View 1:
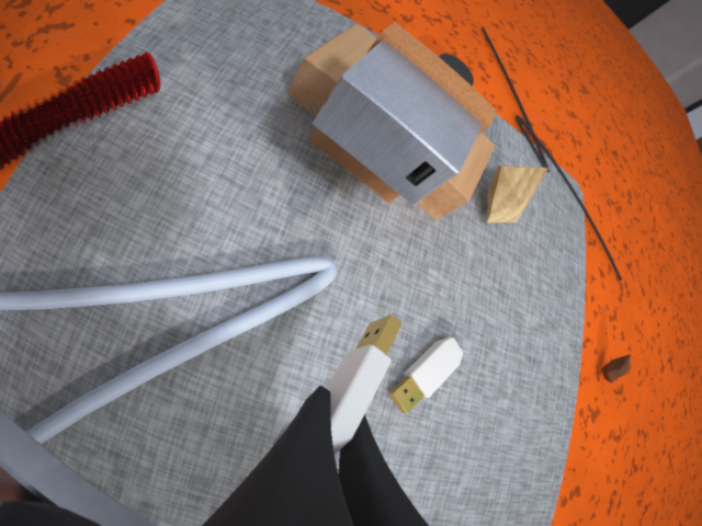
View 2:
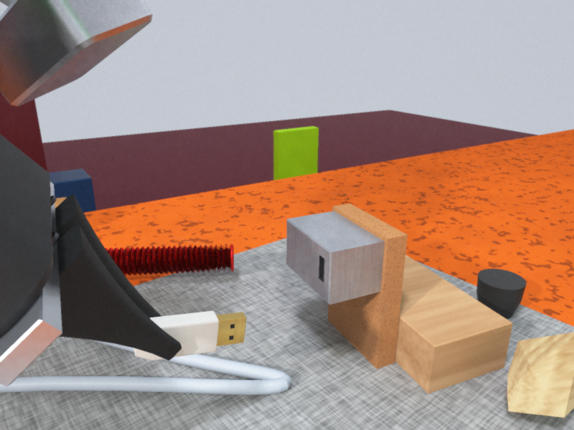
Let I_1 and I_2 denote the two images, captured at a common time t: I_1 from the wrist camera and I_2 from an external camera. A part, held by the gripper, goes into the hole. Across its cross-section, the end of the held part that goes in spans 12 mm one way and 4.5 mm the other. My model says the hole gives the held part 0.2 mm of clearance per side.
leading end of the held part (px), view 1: (385, 322)
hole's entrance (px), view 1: (420, 174)
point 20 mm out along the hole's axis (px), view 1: (395, 215)
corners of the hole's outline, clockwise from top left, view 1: (404, 177), (425, 160), (436, 170), (415, 186)
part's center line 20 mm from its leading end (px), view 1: (356, 378)
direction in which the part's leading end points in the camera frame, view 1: [0.45, -0.69, 0.57]
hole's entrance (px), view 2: (321, 268)
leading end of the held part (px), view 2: (243, 327)
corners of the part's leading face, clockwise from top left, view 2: (243, 311), (246, 317), (243, 342), (240, 336)
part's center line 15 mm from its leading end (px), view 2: (207, 331)
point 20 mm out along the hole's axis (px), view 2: (283, 277)
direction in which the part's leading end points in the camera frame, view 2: [0.91, -0.02, 0.42]
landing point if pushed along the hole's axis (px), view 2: (339, 302)
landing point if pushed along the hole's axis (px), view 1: (440, 216)

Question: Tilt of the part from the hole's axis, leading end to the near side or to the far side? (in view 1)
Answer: far side

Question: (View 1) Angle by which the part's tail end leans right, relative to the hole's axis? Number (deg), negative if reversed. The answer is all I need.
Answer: 0

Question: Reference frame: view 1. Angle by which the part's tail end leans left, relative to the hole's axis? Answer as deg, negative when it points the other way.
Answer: 0

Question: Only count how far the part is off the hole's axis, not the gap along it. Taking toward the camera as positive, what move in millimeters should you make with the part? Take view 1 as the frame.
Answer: 14.0 mm

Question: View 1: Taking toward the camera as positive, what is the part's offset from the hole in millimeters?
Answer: -14.0 mm

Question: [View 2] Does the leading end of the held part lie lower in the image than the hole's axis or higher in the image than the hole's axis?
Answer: lower

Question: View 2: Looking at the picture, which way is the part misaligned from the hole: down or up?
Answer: Down
